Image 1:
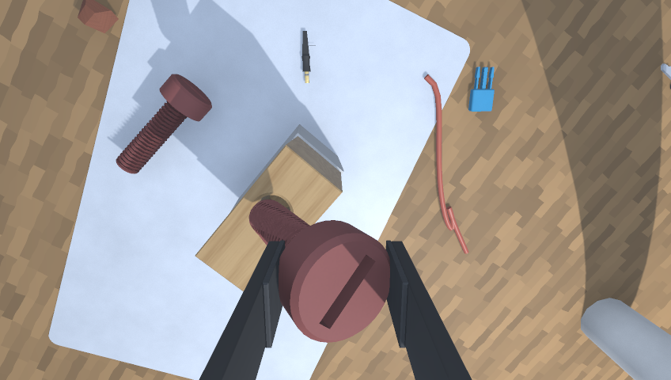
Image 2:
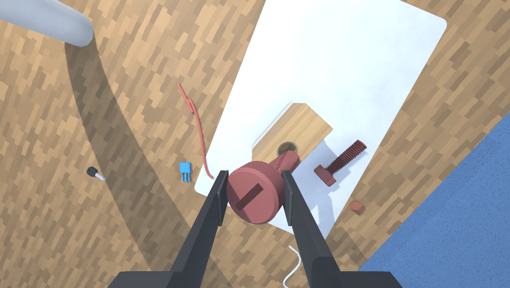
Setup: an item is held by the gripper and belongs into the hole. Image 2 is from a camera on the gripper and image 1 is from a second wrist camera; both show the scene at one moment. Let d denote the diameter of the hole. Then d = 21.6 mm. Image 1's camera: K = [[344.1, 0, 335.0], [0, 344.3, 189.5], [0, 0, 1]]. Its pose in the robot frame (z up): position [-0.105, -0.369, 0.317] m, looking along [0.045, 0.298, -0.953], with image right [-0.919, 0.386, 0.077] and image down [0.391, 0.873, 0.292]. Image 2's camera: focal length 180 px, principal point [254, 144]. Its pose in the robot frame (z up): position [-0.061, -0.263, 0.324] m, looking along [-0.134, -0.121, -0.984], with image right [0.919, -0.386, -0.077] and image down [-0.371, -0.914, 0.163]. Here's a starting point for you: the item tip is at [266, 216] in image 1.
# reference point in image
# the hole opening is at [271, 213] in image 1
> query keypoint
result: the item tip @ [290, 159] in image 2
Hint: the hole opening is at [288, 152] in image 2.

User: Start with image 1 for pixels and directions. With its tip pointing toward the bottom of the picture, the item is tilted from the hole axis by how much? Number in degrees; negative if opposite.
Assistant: 0
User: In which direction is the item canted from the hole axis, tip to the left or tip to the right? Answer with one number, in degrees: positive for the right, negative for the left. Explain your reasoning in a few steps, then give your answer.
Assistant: Tip at [266, 216]
50 mm back along its center line: [302, 249]
If it were straight, that would be at [242, 254]
The difference has a component of 57.3 px to the right
At about 2.45 px/mm, that's 57.3 / 2.45 = 23.4 mm
Its back end leans asin(23.4 / 50) = 28° that way, so its tip points to the left
So: -28
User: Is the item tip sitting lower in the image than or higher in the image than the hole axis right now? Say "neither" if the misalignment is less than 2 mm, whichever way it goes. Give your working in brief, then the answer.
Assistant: Tip at [266, 216], hole at [271, 213]
Gap along the axis ≈ 14.2 mm
Pushed straight in, it lands at [271, 208]
Its miss has a component of 4.9 px toward the top of the picture
Scale that way ≈ 1.65 px/mm
Offset = 4.9 / 1.65 = 3.0 mm
So: higher
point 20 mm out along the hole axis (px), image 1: [264, 225]
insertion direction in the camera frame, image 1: [0.00, -0.23, 0.97]
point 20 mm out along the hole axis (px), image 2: [291, 158]
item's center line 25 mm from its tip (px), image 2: [282, 166]
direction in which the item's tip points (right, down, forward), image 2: [0.47, -0.20, 0.86]
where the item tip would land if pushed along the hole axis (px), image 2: [288, 155]
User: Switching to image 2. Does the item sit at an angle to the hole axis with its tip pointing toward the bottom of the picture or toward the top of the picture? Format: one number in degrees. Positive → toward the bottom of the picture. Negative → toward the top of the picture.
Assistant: 0
